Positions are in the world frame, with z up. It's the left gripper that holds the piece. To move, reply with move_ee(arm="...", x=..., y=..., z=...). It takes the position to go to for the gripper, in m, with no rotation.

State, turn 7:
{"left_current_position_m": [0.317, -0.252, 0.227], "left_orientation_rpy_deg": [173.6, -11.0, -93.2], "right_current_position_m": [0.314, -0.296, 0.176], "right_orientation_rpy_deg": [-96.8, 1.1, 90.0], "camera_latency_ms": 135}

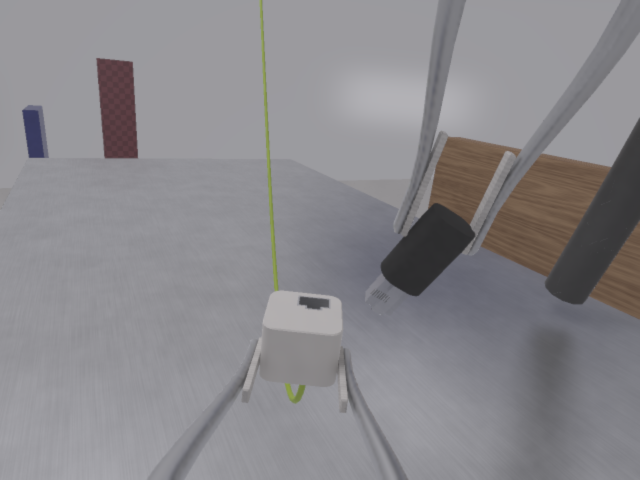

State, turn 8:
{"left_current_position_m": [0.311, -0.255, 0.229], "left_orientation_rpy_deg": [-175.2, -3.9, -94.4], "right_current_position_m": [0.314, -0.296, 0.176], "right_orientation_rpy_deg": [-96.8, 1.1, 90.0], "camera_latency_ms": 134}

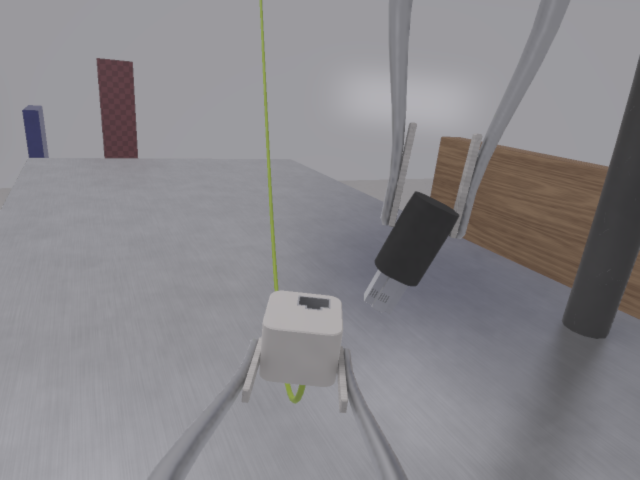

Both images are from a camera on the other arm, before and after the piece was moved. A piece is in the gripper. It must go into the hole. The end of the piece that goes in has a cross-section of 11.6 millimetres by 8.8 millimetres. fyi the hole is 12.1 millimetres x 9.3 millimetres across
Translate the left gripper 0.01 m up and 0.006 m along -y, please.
move_ee(arm="left", x=0.311, y=-0.261, z=0.239)
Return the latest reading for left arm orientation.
[-175.2, -3.9, -94.4]
